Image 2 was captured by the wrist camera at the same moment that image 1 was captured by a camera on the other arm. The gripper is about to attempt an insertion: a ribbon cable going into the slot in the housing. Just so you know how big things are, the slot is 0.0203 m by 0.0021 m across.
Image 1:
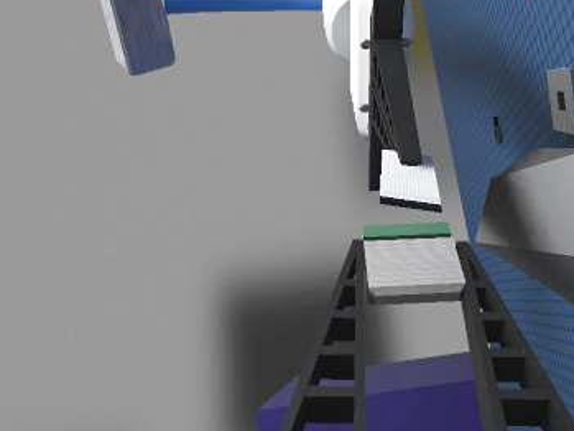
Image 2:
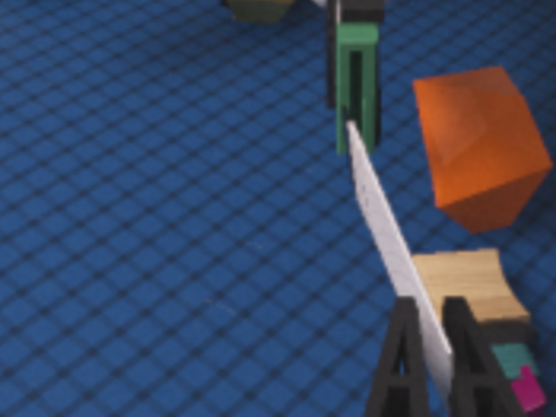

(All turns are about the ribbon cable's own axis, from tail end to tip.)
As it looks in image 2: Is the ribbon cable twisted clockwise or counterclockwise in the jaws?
counterclockwise
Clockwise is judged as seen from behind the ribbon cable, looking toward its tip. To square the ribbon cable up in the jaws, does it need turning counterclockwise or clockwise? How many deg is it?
6° clockwise
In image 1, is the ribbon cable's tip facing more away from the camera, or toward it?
toward
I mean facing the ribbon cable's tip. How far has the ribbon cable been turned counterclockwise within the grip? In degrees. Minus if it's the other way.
-6
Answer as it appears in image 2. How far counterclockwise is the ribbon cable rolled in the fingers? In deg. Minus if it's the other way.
6
